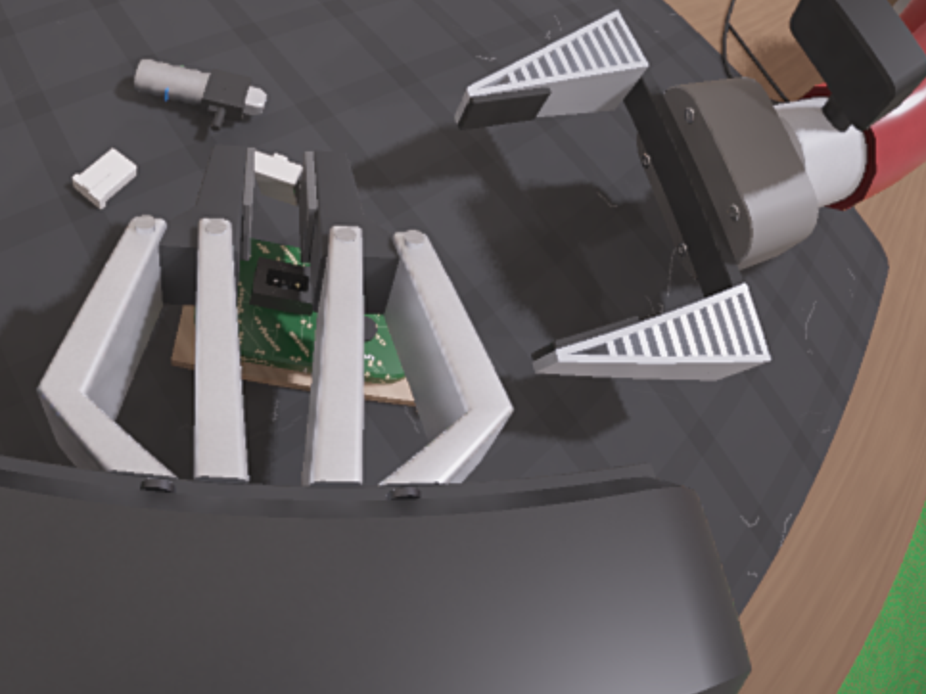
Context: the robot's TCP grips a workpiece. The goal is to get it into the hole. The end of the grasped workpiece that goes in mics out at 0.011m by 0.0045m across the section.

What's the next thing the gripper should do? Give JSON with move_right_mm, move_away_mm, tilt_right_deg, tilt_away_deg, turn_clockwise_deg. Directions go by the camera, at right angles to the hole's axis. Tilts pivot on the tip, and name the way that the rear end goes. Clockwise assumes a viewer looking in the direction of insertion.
{"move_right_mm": 9.3, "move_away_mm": -21.0, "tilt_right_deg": 12, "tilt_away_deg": 17, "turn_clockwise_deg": -15}
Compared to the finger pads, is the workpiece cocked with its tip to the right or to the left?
right
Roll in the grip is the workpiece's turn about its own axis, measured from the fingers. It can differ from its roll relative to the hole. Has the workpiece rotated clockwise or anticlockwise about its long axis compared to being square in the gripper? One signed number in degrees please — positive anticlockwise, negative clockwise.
-20
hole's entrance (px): [287, 280]
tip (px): [282, 193]
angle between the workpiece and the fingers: 60°
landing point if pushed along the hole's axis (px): [277, 207]
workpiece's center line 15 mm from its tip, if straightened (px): [292, 160]
